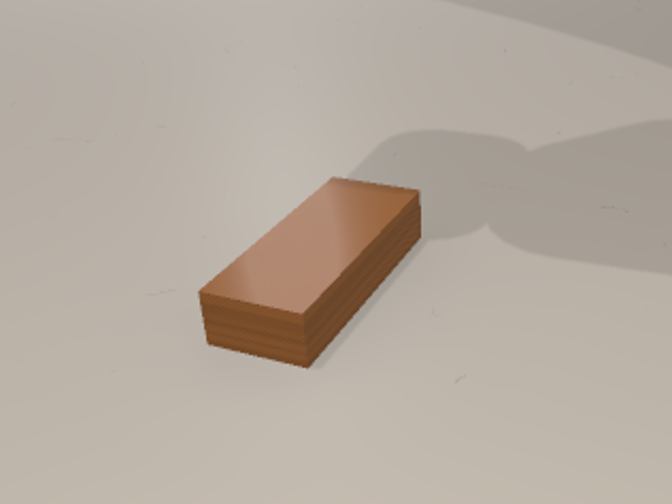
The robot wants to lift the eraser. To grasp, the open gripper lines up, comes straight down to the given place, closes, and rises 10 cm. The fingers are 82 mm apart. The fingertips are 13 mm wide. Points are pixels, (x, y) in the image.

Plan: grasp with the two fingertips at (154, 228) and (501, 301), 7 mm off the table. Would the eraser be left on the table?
No.
